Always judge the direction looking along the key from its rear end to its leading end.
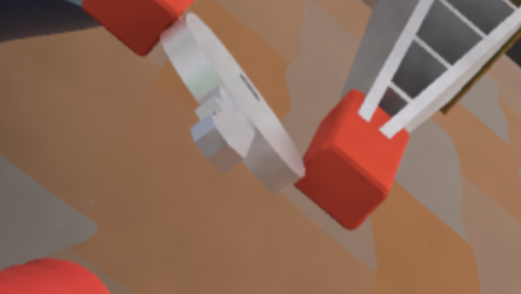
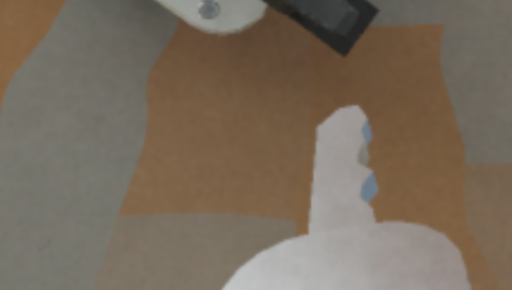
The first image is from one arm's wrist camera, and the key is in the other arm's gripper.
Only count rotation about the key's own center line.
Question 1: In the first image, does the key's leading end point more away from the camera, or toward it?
Toward
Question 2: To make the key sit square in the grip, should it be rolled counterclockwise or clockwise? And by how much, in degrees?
Clockwise, 14 degrees
